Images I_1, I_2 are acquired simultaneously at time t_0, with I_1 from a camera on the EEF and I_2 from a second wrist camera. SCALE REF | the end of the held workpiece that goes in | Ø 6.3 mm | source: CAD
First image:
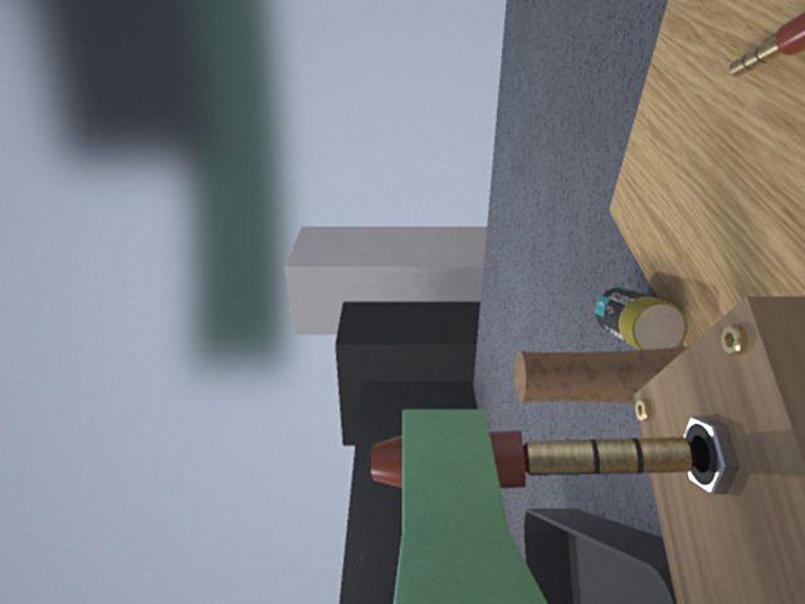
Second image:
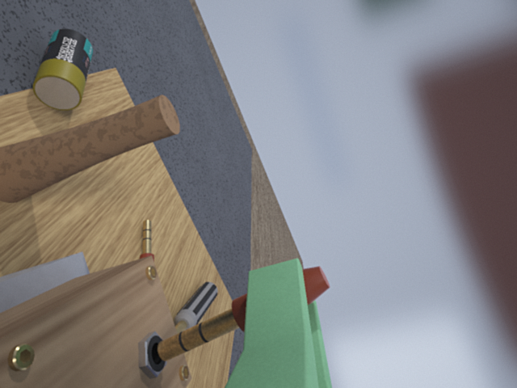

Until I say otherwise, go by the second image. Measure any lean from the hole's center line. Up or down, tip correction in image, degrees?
Up 9.9°
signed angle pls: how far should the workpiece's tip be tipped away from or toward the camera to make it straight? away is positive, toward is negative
-3.3°
